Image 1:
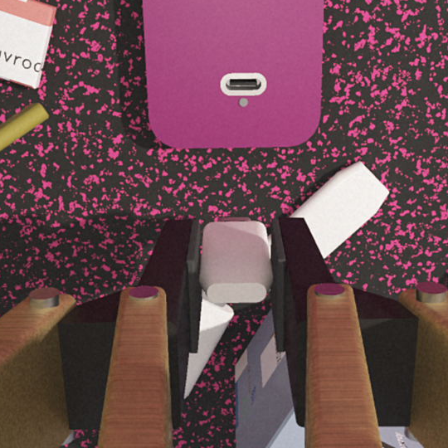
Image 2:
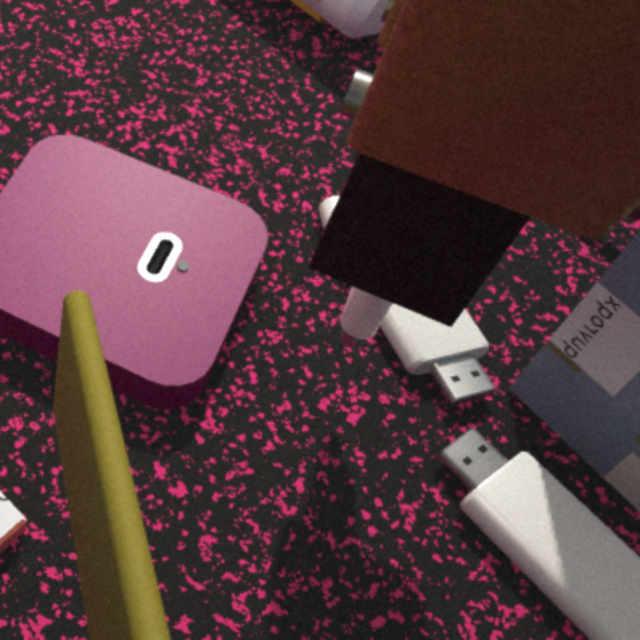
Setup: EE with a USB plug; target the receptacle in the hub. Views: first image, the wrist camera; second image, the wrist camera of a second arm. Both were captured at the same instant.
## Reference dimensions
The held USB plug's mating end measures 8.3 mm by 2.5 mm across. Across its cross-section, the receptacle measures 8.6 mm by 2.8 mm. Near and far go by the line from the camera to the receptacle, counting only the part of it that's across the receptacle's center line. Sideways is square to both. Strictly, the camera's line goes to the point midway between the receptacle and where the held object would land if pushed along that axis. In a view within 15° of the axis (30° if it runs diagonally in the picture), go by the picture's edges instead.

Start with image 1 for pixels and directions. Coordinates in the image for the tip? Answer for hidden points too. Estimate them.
[234, 221]

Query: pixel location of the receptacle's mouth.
[243, 84]

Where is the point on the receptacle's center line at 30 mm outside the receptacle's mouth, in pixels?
[245, 106]

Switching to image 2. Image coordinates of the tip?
[352, 326]

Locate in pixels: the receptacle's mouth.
[160, 256]

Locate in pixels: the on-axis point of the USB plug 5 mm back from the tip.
[361, 309]

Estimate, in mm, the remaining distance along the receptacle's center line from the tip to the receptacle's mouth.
6.8 mm

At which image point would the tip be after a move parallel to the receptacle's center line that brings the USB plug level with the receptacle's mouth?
[340, 349]

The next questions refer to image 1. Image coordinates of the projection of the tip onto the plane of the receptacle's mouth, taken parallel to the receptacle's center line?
[234, 213]

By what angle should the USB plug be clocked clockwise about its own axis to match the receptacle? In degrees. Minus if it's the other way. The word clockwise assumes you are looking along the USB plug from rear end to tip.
0

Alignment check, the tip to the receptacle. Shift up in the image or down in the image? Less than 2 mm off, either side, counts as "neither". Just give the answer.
up

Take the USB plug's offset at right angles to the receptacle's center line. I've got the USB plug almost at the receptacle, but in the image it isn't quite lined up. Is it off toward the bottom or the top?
bottom
